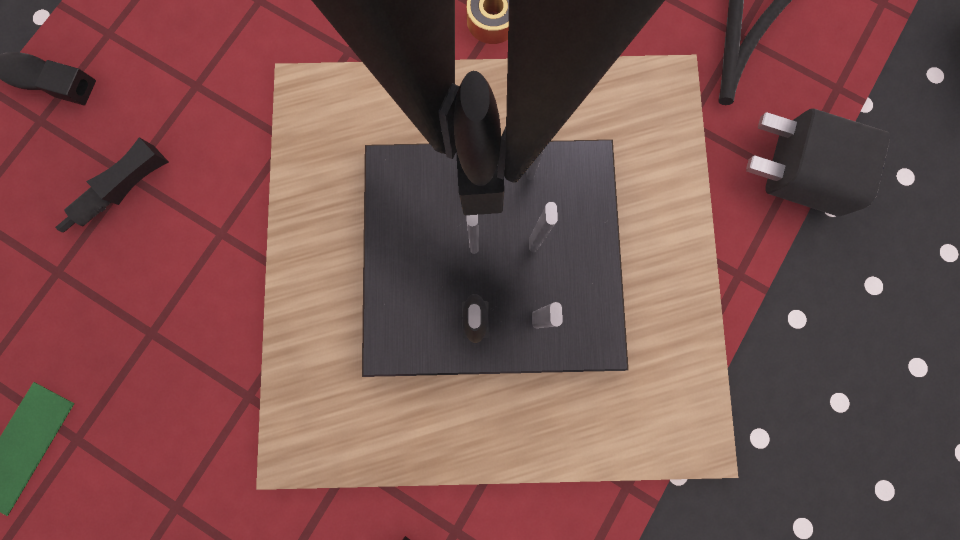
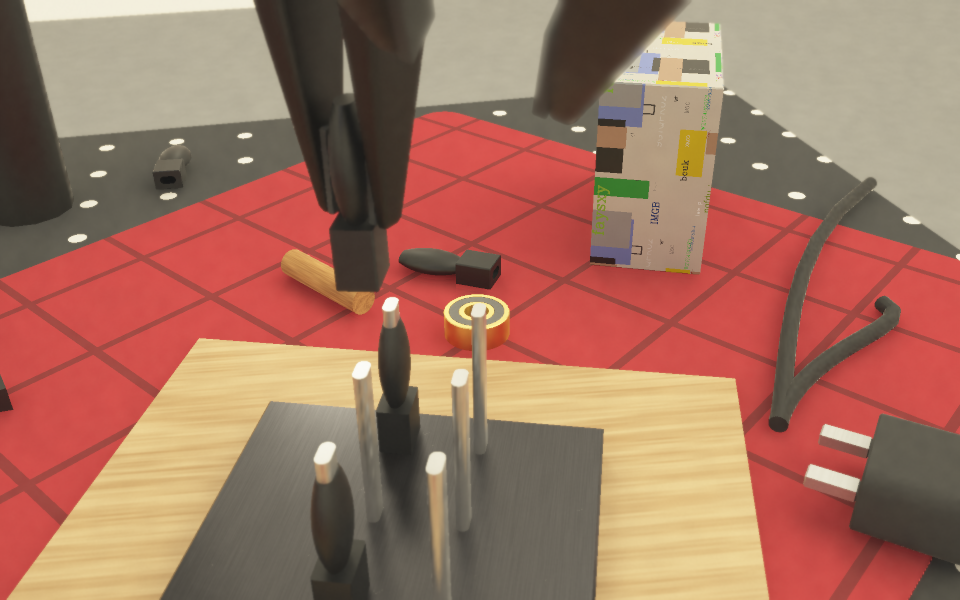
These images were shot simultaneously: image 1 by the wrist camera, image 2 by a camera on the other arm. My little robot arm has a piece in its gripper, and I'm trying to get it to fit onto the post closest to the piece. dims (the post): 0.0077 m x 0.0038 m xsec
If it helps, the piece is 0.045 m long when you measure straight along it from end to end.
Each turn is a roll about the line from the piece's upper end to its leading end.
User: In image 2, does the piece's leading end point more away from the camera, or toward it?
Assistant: Away

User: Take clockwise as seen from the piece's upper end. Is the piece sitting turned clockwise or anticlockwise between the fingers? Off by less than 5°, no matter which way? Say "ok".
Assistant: Anticlockwise

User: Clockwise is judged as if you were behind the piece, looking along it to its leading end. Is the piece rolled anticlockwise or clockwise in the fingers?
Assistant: Anticlockwise

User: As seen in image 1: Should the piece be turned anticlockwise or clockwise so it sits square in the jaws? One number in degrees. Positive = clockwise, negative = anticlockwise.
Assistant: 26.8
